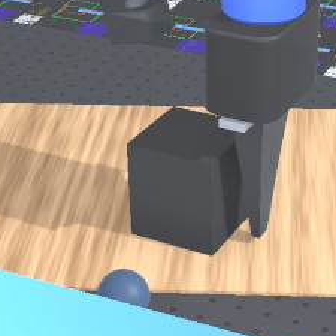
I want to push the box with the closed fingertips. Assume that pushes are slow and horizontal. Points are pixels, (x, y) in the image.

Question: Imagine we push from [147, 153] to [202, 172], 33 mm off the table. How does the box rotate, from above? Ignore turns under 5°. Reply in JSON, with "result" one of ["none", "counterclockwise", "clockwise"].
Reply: {"result": "clockwise"}
